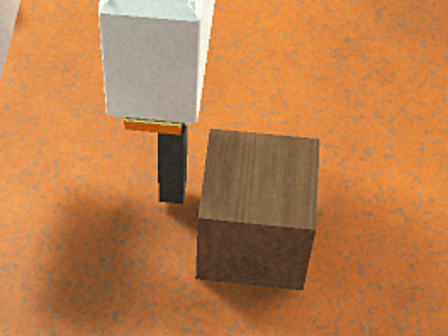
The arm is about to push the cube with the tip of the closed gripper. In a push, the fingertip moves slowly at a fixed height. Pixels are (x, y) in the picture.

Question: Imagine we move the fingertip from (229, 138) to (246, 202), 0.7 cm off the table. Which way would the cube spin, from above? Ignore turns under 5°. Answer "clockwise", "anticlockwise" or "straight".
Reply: straight

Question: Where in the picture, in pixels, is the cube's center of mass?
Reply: (256, 210)

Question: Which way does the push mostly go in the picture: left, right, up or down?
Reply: down
